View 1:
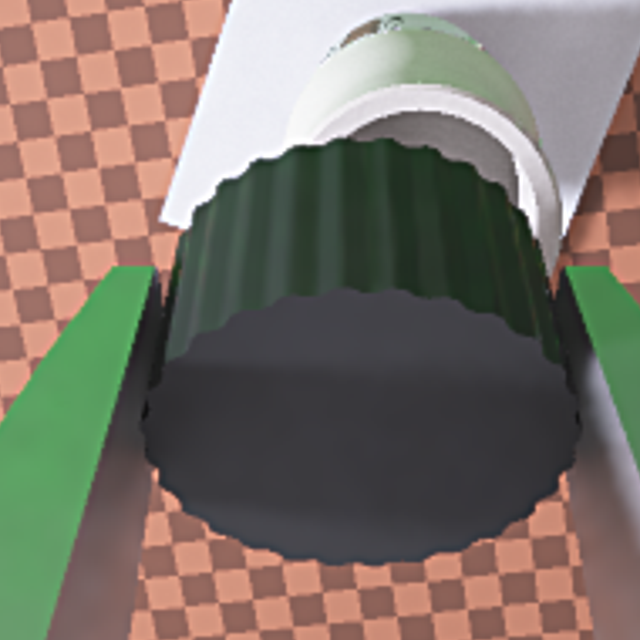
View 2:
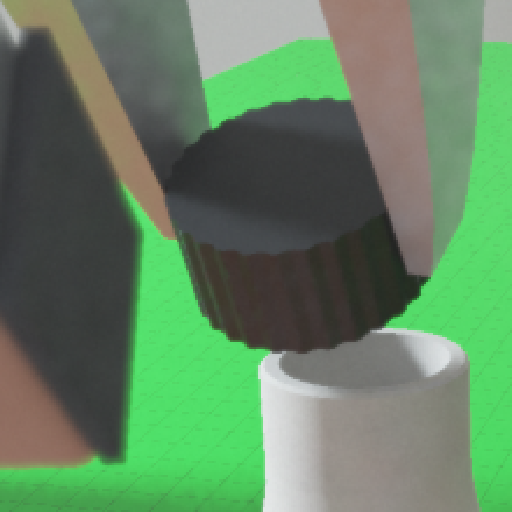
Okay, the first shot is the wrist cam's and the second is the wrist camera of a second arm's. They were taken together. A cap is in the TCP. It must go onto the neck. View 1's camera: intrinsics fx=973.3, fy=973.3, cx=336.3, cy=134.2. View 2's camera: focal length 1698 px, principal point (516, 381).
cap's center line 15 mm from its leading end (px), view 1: (359, 388)
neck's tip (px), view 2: (364, 359)
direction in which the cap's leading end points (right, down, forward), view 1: [0.00, -0.58, 0.81]
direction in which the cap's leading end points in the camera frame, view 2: [0.11, 0.71, 0.70]
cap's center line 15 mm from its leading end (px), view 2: (297, 204)
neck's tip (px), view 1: (419, 226)
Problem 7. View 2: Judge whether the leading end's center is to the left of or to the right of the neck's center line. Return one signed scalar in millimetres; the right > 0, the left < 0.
-8
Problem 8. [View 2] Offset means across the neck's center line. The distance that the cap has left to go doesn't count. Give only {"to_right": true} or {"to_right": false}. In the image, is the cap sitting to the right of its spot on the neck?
{"to_right": false}
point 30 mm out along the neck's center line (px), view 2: (357, 197)
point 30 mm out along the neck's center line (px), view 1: (429, 304)
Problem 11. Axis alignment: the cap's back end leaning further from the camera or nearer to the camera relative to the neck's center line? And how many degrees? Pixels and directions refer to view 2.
24° nearer
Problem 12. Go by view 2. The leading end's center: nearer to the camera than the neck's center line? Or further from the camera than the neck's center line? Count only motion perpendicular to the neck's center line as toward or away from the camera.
further
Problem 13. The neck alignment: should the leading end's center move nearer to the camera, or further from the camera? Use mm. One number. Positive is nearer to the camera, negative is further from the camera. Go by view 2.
1
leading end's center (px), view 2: (315, 270)
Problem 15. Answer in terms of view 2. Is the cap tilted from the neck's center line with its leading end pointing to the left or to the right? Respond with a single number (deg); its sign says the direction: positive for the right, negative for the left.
9
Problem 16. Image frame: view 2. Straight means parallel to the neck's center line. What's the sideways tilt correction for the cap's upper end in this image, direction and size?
Right, 9°
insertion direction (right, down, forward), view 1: [0.05, -0.18, 0.98]
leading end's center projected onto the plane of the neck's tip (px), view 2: (319, 359)
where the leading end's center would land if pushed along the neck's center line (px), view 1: (361, 244)
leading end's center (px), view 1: (357, 286)
